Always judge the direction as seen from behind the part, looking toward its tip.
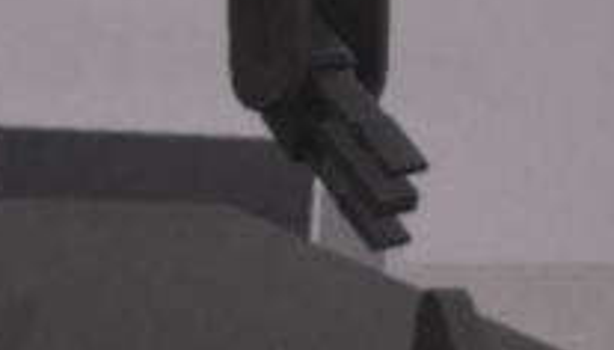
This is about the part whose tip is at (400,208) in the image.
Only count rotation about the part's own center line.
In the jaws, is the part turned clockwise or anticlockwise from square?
Clockwise
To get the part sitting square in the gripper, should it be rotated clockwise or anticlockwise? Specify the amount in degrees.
20° anticlockwise
